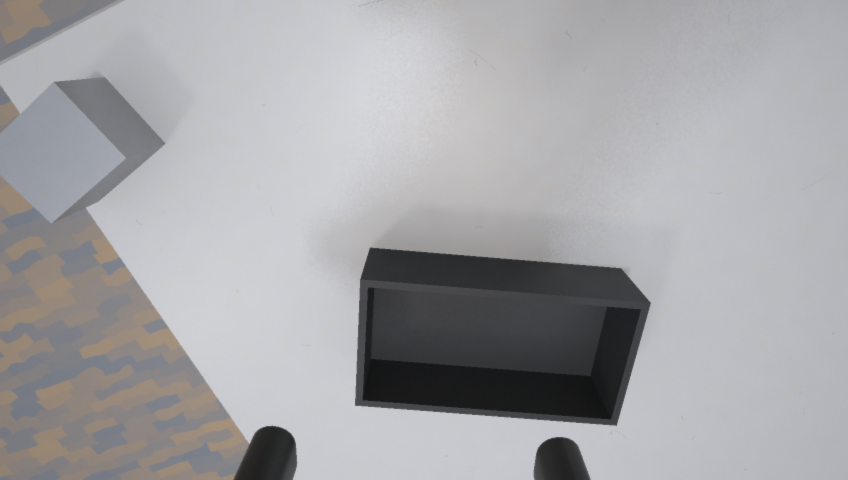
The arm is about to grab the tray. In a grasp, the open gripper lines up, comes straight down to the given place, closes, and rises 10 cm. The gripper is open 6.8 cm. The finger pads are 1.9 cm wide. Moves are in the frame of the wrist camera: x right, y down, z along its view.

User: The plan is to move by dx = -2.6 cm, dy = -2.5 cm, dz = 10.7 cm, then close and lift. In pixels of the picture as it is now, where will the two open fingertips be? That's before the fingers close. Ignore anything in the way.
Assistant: [299, 311] and [435, 316]

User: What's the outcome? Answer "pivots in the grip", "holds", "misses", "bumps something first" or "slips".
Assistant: misses

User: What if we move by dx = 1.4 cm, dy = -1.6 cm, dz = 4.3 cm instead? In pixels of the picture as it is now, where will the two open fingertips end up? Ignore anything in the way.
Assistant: [364, 358] and [547, 365]

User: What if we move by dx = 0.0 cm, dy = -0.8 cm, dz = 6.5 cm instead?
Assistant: [337, 364] and [499, 370]
